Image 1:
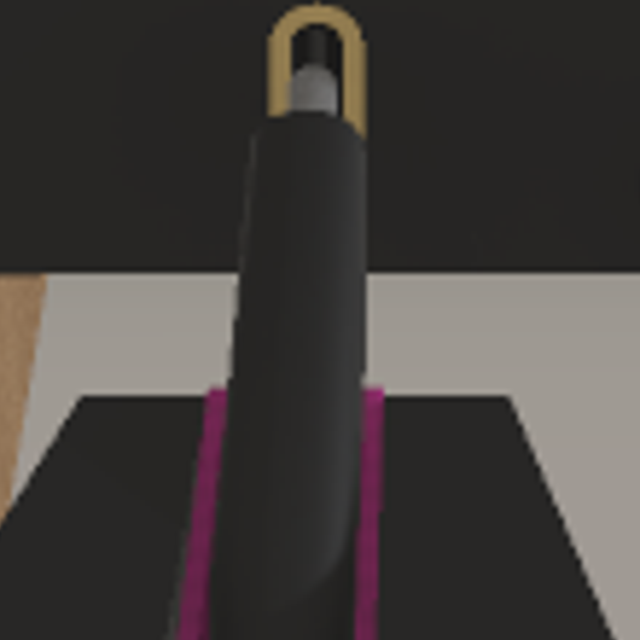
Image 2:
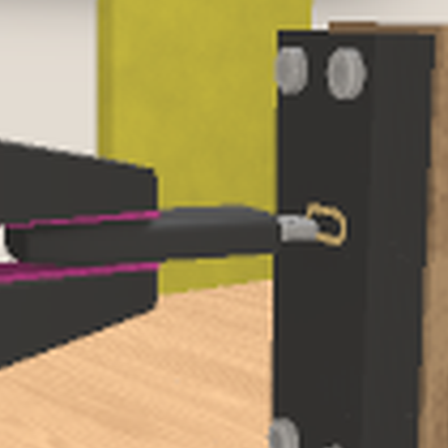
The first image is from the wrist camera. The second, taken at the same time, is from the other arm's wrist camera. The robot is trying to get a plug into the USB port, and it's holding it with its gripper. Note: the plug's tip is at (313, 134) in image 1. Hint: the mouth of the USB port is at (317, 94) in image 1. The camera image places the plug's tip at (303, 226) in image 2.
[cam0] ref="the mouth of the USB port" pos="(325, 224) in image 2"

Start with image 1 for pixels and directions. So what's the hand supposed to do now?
It's lined up and straight, so guide it straight in.
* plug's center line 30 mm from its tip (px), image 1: (289, 579)
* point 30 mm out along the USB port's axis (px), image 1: (290, 512)
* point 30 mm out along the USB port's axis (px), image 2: (126, 237)
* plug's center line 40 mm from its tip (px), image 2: (24, 242)
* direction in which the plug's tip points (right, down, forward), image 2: [0.86, -0.08, 0.51]
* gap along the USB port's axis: 4 mm
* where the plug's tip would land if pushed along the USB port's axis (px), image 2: (325, 224)
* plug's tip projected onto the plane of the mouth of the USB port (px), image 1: (316, 94)

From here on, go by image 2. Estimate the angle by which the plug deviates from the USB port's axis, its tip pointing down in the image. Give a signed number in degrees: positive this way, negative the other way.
0
